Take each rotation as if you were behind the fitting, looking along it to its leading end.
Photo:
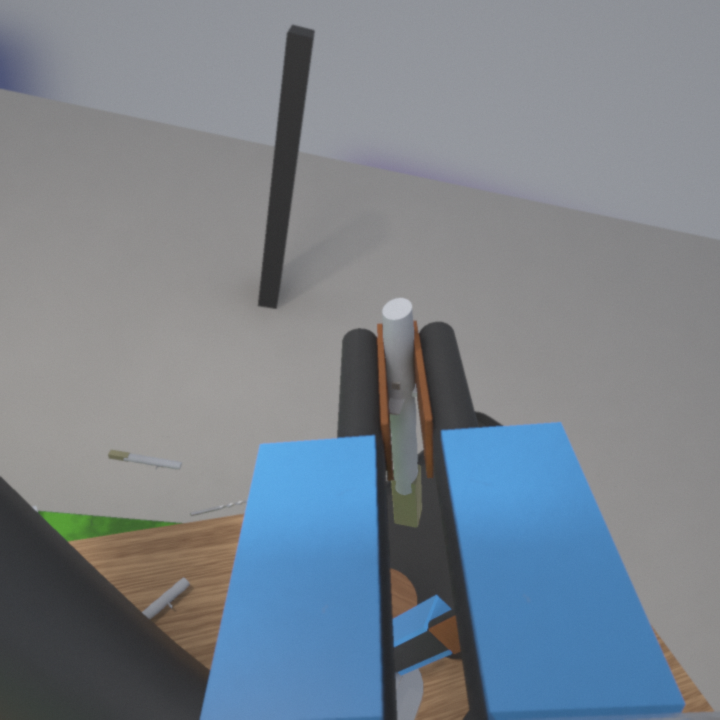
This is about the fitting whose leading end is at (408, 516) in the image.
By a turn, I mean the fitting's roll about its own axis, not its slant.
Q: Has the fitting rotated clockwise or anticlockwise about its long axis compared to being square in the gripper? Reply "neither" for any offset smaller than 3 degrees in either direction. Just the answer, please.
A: Clockwise
